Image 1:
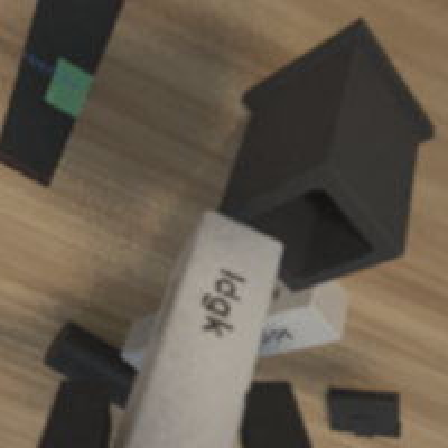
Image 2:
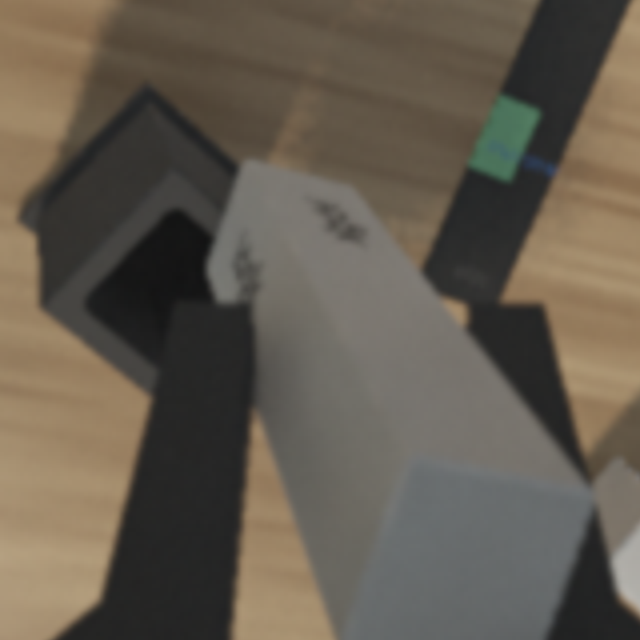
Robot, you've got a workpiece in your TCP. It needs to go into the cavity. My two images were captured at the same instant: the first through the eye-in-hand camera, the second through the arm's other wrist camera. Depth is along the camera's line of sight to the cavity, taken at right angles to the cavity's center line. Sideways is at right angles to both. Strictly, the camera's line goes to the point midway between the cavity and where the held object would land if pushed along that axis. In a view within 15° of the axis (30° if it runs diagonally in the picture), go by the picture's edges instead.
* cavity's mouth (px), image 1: (308, 237)
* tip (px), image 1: (229, 250)
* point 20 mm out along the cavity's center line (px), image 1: (287, 325)
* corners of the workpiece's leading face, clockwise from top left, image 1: (208, 209), (282, 243), (248, 286), (181, 256)
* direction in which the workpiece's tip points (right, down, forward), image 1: [0.26, -0.81, 0.52]
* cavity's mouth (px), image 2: (176, 295)
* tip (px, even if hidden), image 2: (281, 229)
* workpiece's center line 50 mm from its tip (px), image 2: (387, 422)
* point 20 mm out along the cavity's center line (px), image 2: (197, 364)
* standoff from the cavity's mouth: 0.3 mm
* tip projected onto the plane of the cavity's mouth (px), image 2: (281, 228)
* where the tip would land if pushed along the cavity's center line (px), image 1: (229, 249)
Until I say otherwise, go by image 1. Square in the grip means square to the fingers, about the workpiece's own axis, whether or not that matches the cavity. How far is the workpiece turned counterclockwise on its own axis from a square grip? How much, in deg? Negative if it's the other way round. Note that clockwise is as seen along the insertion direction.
-19.7
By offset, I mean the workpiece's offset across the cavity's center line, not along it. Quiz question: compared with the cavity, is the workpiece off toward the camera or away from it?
Away from it
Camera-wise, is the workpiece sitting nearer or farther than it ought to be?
farther
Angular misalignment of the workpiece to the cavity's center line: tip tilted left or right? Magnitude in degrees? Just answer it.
left, 0.7°
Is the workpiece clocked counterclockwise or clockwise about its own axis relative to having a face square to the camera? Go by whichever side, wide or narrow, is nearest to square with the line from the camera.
clockwise
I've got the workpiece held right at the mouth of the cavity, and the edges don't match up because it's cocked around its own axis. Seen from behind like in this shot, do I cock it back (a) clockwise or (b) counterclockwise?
a
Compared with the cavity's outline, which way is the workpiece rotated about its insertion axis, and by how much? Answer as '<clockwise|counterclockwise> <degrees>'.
counterclockwise 26.0
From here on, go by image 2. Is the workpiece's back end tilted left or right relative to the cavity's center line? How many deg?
left, 0.9°
